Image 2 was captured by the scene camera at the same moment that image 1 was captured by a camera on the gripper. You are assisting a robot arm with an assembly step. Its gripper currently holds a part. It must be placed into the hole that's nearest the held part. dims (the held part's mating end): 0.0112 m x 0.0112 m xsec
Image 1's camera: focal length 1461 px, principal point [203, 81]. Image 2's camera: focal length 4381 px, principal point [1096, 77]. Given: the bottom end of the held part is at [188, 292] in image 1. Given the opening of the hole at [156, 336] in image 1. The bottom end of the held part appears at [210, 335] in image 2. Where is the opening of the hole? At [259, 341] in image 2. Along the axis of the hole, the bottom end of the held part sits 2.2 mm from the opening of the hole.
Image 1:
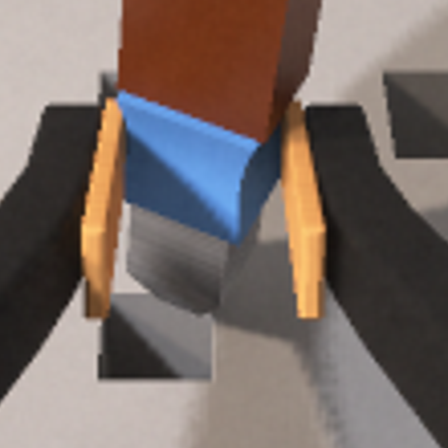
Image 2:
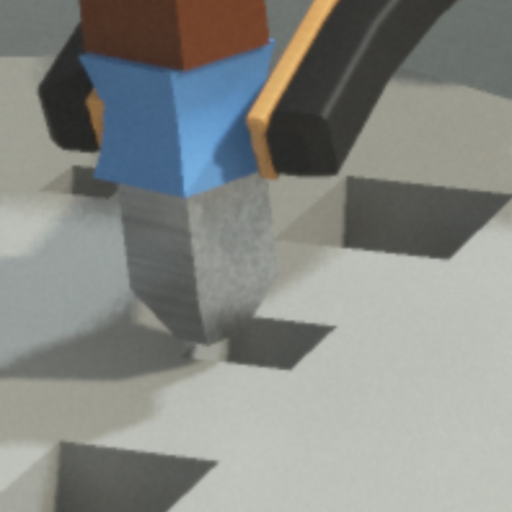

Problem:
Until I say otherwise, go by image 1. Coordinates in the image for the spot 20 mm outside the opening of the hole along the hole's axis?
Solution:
[152, 209]
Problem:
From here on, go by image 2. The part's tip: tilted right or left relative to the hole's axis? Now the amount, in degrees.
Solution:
right, 4°
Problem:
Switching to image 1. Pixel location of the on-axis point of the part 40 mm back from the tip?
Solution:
[221, 23]
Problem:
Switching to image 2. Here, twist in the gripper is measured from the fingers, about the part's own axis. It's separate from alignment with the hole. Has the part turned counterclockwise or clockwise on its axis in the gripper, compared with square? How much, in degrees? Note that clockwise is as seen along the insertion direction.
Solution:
clockwise, 24°
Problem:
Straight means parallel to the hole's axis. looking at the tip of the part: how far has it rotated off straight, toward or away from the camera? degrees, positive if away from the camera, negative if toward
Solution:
-4°
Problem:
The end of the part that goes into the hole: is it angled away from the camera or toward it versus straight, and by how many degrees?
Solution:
Toward the camera, 4°
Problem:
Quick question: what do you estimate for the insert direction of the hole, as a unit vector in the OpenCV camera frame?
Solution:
[-0.02, 0.94, 0.34]
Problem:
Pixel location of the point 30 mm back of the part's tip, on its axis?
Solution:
[179, 70]
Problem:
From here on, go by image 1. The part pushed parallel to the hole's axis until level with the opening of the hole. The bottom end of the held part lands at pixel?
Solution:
[188, 305]
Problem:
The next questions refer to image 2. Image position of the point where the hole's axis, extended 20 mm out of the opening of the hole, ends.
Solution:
[252, 171]
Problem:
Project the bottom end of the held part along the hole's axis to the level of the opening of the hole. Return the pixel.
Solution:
[211, 353]
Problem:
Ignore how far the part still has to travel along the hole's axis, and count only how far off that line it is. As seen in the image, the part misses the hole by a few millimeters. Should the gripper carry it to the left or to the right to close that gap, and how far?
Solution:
To the right, 5.2 mm
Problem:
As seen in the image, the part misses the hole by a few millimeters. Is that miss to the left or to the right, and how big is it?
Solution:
To the left, 5.2 mm
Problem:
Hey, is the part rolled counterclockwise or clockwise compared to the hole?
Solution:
clockwise
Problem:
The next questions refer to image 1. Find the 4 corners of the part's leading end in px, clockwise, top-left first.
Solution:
[177, 269], [217, 285], [199, 316], [158, 299]
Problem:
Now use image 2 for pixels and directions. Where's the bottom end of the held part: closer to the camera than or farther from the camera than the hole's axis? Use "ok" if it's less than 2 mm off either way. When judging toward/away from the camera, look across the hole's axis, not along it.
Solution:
closer
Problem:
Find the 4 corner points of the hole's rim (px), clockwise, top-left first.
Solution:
[180, 357], [229, 313], [337, 326], [290, 370]
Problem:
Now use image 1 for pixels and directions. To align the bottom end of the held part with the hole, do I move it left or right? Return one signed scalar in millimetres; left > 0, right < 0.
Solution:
3.7
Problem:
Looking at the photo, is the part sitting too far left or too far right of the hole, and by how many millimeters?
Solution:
Too far right, 3.7 mm
